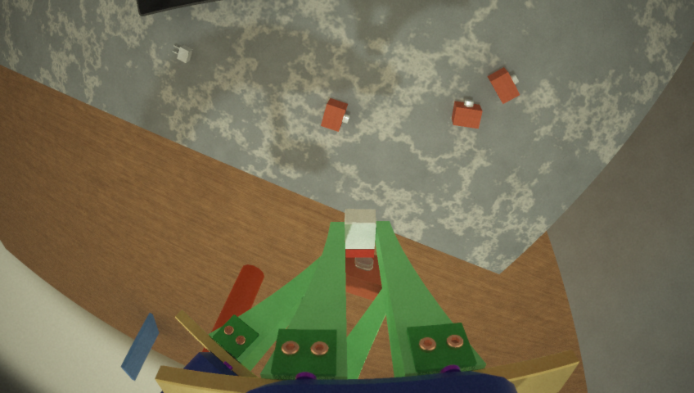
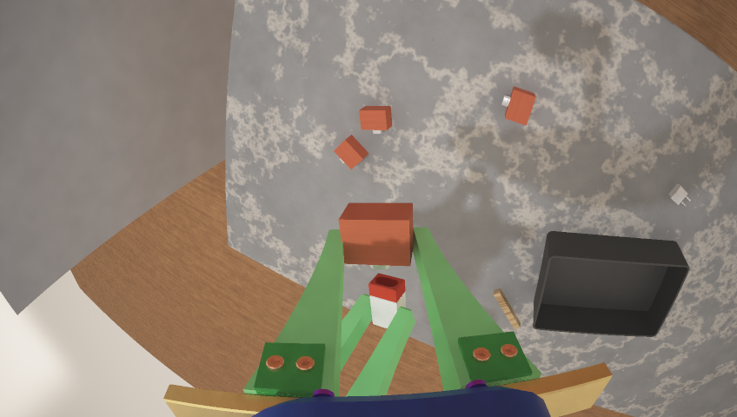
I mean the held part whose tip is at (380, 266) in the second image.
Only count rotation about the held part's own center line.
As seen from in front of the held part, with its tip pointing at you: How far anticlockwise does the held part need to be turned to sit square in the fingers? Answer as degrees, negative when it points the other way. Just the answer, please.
-12.6

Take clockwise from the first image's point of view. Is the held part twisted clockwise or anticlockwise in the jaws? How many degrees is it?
anticlockwise, 12.6 deg

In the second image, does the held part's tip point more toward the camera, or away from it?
away
